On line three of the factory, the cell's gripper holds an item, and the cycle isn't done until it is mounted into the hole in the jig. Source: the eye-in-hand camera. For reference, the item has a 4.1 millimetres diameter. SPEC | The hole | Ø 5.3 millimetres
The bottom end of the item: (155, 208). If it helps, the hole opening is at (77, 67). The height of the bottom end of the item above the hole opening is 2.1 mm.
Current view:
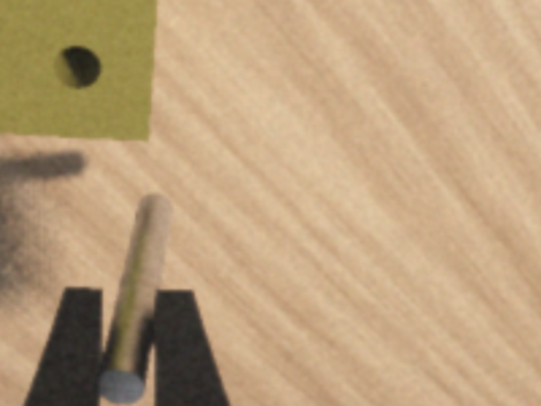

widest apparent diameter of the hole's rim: 48 px
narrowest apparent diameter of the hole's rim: 42 px
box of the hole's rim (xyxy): [53, 45, 101, 88]
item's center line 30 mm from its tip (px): (122, 375)
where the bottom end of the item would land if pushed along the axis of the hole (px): (154, 197)
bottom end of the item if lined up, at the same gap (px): (75, 76)

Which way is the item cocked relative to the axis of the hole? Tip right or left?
right

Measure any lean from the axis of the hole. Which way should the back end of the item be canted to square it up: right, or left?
It should be canted right.

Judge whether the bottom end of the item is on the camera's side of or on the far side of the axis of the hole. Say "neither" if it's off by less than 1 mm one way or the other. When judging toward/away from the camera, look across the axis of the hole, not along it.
far side

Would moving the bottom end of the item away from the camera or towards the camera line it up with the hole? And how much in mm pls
towards, 17 mm

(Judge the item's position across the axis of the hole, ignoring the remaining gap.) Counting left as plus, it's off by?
-9 mm

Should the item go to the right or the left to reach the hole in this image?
The left

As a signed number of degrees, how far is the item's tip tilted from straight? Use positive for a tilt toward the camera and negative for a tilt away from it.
-5.9°
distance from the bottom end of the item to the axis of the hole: 19 mm
